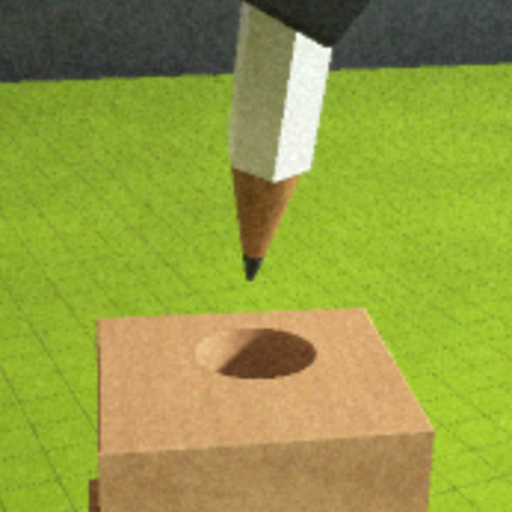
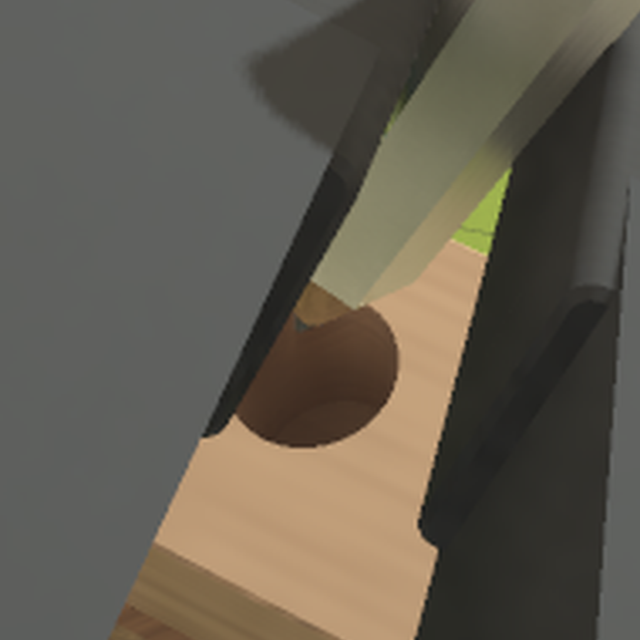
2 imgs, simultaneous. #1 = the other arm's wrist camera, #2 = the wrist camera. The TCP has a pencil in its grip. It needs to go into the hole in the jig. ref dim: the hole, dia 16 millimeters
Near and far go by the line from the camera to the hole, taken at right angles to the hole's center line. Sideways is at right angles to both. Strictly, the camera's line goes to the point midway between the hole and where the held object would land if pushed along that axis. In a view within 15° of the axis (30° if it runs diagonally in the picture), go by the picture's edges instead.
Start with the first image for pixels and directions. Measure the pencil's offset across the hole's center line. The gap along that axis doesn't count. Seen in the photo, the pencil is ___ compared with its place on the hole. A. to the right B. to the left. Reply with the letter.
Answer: B

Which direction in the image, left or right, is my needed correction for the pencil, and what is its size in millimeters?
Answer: Right, 1.0 mm

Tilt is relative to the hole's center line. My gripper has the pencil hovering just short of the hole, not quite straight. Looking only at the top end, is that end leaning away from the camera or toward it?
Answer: Toward the camera.

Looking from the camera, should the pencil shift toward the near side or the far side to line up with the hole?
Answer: Far side

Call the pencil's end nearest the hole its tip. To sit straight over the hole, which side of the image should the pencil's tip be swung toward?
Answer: Right
